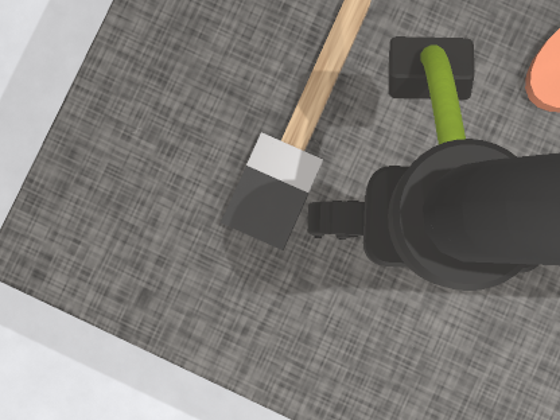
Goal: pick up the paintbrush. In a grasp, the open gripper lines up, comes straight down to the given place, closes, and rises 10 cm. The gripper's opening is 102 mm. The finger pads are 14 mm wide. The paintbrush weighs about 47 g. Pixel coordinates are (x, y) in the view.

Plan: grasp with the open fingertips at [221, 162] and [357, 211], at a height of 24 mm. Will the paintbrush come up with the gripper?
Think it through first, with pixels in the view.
Way in: clear.
Between the pads: nothing. They close 11 mm short of it.
Answer: No.
